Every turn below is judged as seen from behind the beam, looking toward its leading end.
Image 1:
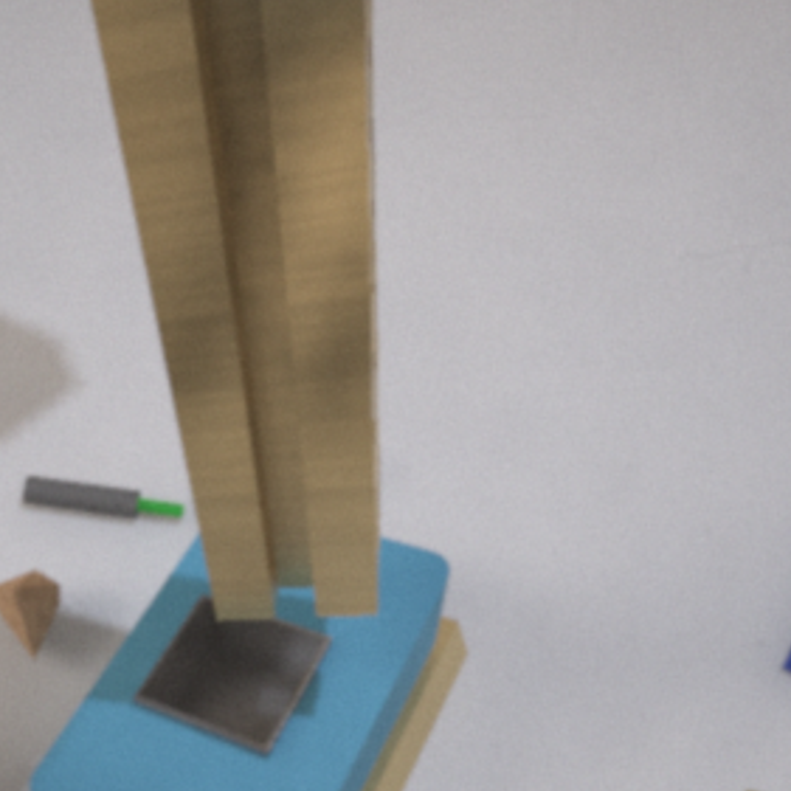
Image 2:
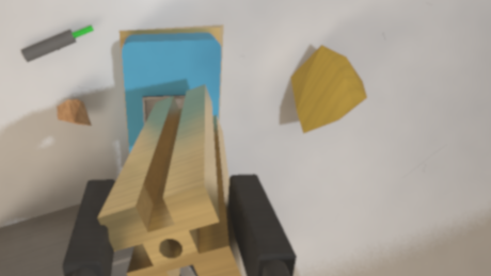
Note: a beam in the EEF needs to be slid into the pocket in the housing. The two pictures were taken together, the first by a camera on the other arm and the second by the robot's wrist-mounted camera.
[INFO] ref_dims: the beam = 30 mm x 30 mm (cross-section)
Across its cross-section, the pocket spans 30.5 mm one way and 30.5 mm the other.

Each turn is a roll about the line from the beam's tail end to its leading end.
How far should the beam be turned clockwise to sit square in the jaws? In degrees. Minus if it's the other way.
21
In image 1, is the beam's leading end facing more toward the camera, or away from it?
Away
